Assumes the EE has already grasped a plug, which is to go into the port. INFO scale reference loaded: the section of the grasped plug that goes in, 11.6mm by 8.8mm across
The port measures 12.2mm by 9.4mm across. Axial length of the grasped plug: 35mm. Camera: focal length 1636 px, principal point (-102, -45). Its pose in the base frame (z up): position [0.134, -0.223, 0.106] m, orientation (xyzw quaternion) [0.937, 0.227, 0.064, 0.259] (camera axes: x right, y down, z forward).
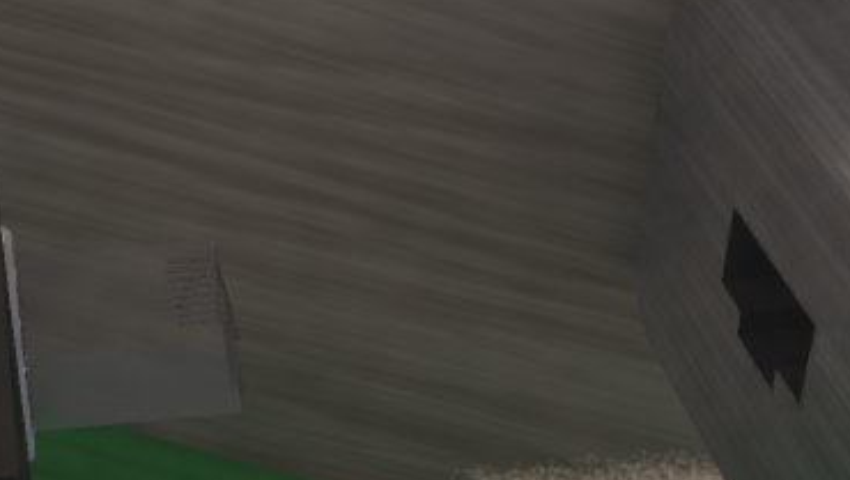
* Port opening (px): (766, 302)
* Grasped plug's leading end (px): (227, 322)
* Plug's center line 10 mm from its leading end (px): (90, 335)
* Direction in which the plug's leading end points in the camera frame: [0.99, -0.11, -0.06]
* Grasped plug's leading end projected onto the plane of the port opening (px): (746, 273)
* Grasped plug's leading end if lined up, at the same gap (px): (235, 352)

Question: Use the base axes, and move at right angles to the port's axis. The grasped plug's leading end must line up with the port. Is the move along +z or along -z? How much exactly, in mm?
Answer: +z, 3.1 mm

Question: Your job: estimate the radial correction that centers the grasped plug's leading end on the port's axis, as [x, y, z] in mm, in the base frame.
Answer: [0.0, 0.0, 3.1]

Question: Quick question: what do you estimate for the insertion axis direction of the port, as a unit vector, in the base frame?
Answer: [0.82, 0.57, 0.00]

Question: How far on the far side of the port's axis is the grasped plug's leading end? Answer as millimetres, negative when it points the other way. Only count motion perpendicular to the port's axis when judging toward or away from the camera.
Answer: 2.2

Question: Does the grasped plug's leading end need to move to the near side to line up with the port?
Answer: Yes

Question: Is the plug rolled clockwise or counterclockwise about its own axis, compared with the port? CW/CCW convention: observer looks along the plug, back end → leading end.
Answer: Counterclockwise
